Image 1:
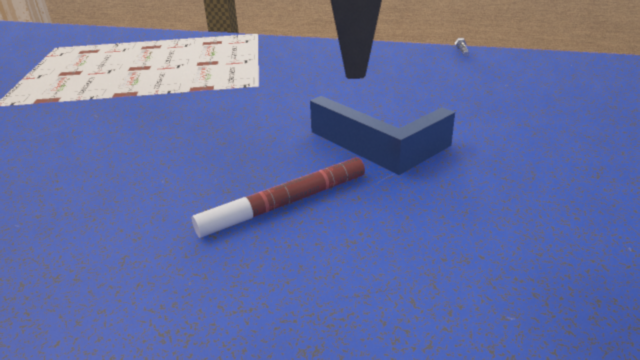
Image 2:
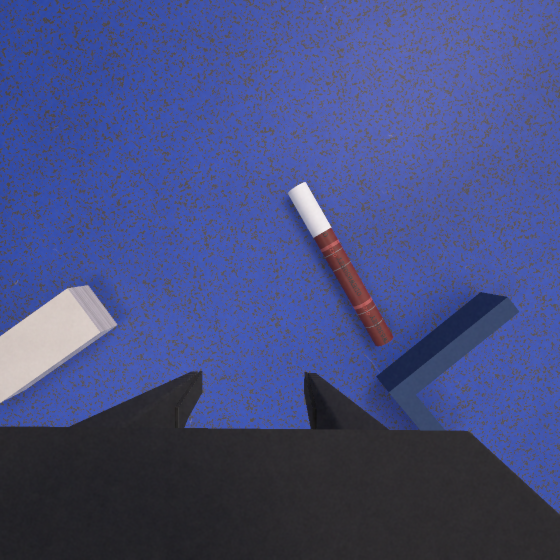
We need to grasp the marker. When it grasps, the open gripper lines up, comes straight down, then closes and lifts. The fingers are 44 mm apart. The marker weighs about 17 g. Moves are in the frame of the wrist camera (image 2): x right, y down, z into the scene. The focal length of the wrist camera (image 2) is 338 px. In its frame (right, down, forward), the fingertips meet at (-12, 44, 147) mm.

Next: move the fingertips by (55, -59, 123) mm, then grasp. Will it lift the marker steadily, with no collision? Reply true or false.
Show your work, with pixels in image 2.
Open fingertips: (307, 261) and (362, 261)
Their height above the table: 6 mm
Way in: clear.
The fingers overlap it by 10 mm from their tips.
Width at the pads: 24 mm
Once gripped, the pads press on it head-on.
Weight: about 17 g
Center of mass: (340, 265), 3 mm horizontally from the middle of where it's gripped
The pads can hold that.
Answer: true

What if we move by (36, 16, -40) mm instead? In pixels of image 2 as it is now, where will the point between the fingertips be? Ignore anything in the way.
(356, 470)

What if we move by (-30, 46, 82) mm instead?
(218, 414)

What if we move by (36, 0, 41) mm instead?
(323, 359)

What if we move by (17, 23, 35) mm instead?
(290, 404)

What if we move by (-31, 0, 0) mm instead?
(181, 382)

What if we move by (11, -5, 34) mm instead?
(279, 354)

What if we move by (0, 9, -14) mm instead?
(250, 414)

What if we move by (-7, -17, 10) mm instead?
(240, 339)
